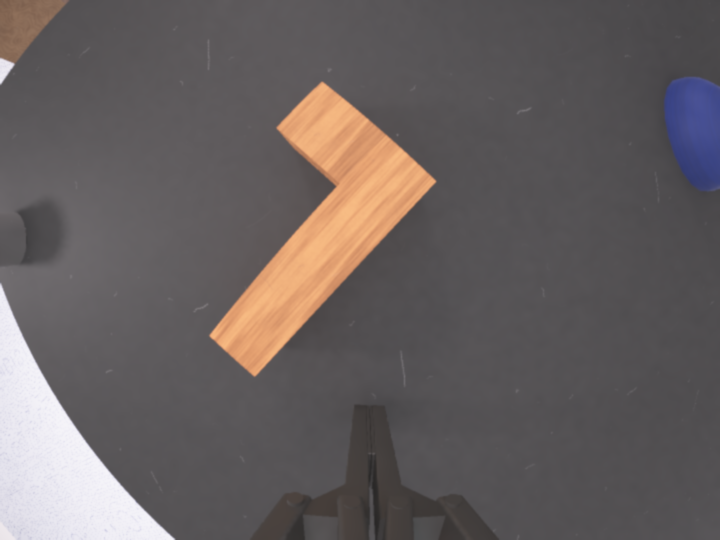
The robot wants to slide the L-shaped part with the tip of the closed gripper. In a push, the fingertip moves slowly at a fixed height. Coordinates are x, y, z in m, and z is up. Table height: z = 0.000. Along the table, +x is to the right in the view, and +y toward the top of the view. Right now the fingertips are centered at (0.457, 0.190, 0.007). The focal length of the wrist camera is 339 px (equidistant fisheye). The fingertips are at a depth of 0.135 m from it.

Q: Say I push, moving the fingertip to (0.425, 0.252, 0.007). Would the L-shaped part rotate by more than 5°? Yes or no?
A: Yes
